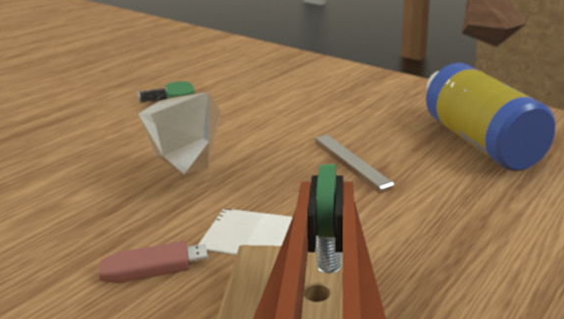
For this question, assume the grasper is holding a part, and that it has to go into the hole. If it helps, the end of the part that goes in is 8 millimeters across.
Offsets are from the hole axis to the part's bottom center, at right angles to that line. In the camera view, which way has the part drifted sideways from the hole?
To the right
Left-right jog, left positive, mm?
3.9 mm
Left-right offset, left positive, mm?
-3.9 mm
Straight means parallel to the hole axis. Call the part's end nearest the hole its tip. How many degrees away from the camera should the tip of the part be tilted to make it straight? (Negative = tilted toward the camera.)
-4°
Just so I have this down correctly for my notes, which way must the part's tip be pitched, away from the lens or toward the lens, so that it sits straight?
Toward
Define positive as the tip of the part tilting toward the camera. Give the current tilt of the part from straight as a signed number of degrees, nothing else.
-4
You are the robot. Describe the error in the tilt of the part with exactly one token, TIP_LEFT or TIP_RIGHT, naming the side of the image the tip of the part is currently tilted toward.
TIP_RIGHT
